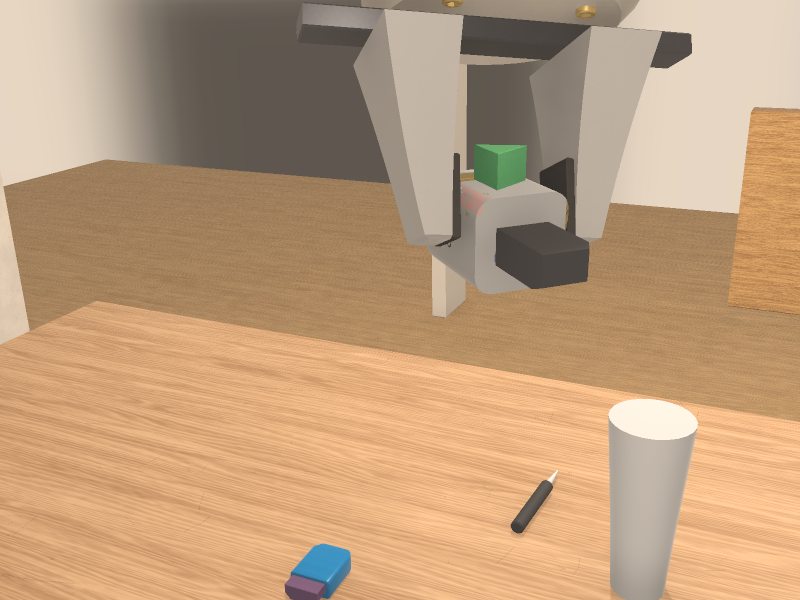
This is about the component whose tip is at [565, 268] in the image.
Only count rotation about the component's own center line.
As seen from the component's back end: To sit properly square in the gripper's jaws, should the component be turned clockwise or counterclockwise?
counterclockwise
